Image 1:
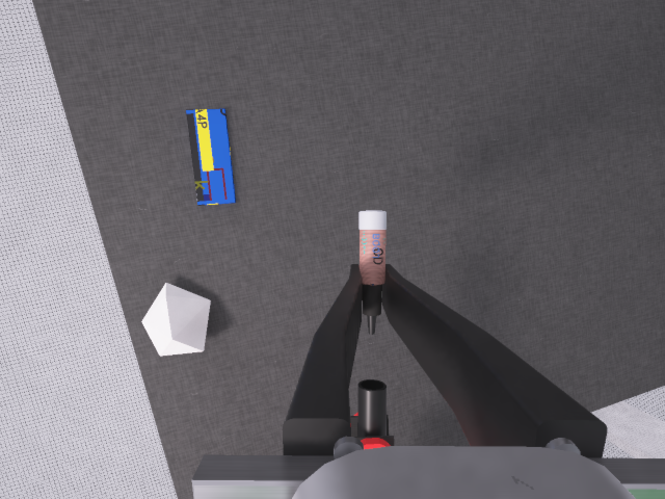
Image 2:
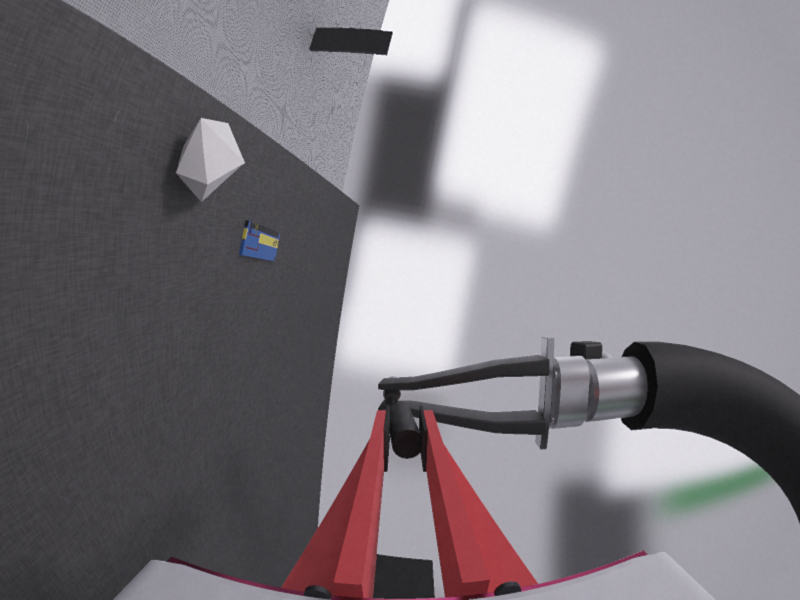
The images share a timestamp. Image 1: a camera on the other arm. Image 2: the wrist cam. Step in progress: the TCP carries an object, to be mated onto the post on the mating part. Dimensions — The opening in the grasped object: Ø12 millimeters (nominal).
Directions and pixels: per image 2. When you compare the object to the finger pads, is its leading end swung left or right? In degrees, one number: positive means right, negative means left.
-5
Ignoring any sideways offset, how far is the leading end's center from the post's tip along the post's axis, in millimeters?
26 mm
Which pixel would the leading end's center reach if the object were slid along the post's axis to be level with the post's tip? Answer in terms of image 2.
[399, 403]
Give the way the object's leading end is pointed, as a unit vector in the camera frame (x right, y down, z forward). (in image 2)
[-0.09, 0.05, 0.99]
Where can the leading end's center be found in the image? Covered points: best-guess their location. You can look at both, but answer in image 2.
[399, 414]
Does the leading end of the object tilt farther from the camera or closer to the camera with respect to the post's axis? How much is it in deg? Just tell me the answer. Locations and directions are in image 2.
farther, 1°
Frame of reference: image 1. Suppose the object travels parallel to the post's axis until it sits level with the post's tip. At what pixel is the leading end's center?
[372, 337]
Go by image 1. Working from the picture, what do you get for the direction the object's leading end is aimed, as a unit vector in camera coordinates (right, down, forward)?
[0.01, -1.00, 0.01]
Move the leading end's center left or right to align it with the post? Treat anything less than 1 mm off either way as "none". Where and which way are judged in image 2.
left
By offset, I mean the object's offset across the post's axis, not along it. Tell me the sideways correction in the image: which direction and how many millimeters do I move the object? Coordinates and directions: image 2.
Left, 6 mm
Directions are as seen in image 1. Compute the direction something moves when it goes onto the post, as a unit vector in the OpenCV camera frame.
[0.00, -1.00, -0.08]
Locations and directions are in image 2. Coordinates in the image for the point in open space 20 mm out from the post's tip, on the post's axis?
[389, 412]
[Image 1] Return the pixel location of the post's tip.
[371, 333]
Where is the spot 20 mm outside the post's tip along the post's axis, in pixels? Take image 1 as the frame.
[371, 369]
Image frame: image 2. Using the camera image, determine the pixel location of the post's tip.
[390, 403]
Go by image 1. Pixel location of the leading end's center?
[372, 384]
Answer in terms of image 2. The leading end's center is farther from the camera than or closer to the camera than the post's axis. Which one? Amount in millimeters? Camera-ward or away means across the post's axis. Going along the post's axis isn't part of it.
0 mm
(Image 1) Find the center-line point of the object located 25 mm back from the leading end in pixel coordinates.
[371, 432]
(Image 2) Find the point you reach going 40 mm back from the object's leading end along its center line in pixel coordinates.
[406, 438]
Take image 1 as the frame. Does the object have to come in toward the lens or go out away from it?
out
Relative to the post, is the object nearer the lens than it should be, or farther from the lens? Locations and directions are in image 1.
Nearer
